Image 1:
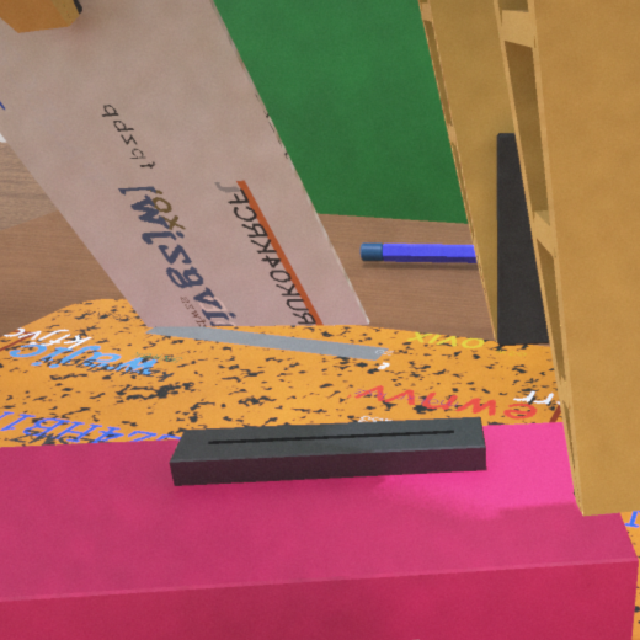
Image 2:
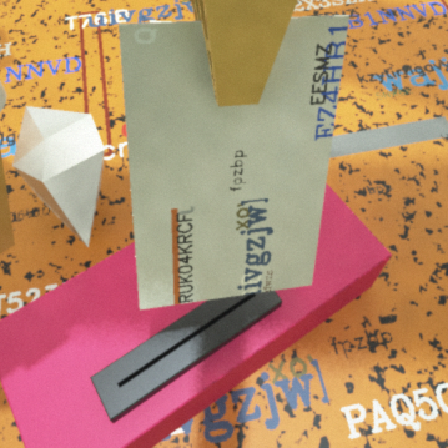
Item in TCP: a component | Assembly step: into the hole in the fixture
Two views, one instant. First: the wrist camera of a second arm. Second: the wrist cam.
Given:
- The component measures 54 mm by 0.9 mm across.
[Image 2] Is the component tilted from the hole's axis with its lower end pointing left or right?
Left
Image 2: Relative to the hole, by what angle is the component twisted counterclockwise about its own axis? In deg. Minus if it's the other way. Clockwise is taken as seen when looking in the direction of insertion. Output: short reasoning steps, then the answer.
Across its lower end, its midline runs from (144, 308) to (307, 285)
Matched to the hole, that would run from (153, 332) to (292, 265)
So it's rolled about 21° clockwise
Answer: -21
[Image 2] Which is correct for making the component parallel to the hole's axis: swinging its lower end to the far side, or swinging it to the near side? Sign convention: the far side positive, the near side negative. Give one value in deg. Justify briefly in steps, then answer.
If it were straight, the component would be seen about 18° from end-on
It's seen about 44° from end-on
Its back end leans 44 - 18 = 26° to the far side, so its lower end points to the near side
Answer: 26
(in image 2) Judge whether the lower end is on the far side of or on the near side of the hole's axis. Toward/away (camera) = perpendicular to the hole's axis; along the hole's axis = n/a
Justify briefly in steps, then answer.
Image 2: lower end at (228, 296), hole at (189, 337)
Image 1: lower end at (254, 325), hole at (333, 437)
Let g be the gap along the axis, d the offset away from image 2's camera, and s the offset to the right in image 2
s ≈ 13.8 mm
In image 2 it looks 8.3 mm out along the axis: 0.26 g + 0.96 d - 0.14 s = 8.3
In image 1 it looks 25.3 mm out along the axis: 0.89 g - 0.38 d + 0.25 s = 25.3
Solving: g = 26.1 mm, d = 3.6 mm
Answer: Far side
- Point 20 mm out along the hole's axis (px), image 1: (323, 354)
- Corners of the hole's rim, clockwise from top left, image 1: (212, 440), (450, 430), (451, 433), (210, 444)
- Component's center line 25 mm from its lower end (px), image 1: (195, 230)
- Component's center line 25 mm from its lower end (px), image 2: (230, 231)
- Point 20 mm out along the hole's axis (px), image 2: (185, 320)
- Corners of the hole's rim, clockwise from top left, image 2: (119, 382), (251, 292), (254, 296), (121, 386)
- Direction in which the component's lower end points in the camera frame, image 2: [-0.02, 0.88, 0.47]
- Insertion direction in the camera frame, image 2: [0.02, 0.59, 0.81]
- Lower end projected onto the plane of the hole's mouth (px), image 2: (228, 321)
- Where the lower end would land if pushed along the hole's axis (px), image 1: (271, 434)
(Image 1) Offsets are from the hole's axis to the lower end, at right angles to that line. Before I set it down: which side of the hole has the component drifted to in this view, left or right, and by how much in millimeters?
Left, 13.4 millimeters
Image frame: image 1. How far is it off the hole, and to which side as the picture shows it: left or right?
13.4 mm to the left
